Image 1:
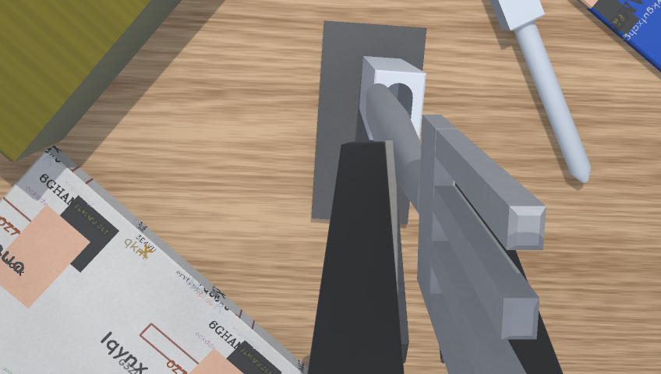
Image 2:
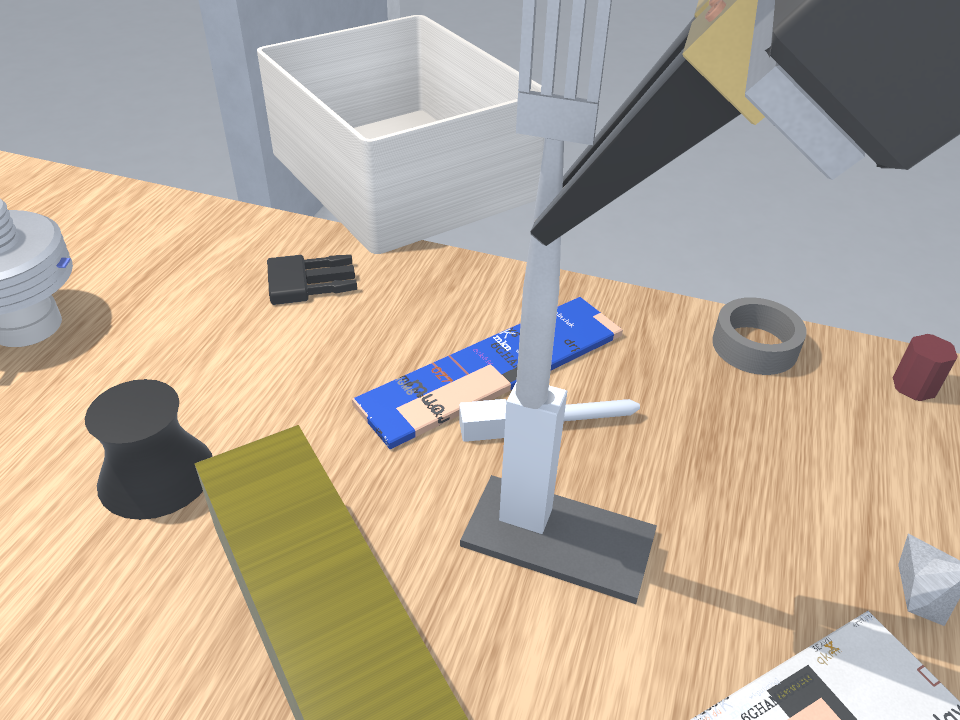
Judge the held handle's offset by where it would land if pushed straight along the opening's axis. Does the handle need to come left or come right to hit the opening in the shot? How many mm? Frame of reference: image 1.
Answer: Right, 4.8 mm
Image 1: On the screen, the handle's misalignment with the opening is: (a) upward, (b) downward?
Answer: (a) upward
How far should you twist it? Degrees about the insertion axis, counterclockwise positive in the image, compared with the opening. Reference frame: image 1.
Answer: -4
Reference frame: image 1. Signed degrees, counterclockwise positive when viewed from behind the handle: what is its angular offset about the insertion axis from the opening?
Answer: +4
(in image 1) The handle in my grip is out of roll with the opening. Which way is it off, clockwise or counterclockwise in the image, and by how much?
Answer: Counterclockwise, by 4°.
